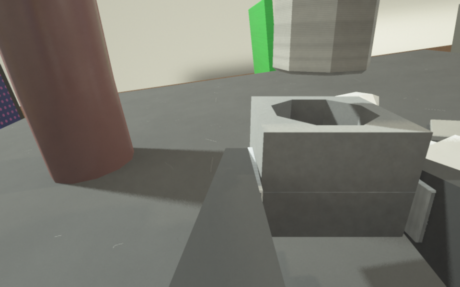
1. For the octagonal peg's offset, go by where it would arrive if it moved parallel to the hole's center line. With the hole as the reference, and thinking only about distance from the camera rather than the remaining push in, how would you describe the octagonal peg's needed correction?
Closer to the camera
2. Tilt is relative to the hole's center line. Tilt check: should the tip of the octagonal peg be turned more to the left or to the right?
left
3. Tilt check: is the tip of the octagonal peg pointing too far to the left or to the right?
right
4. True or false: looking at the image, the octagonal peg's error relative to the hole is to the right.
False
